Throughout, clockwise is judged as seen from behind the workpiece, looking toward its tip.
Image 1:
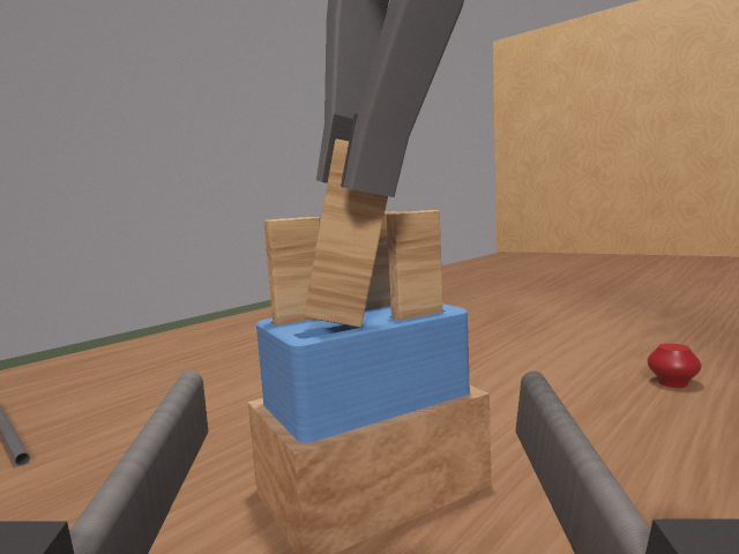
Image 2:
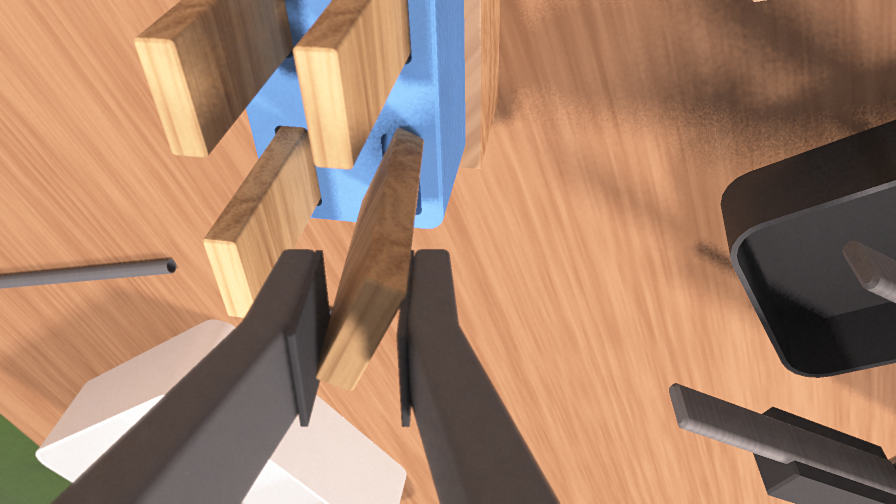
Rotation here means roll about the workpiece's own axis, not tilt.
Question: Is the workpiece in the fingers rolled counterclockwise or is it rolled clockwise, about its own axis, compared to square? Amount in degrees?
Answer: 27 deg clockwise
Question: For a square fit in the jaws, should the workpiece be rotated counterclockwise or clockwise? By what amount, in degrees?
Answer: 27 deg counterclockwise
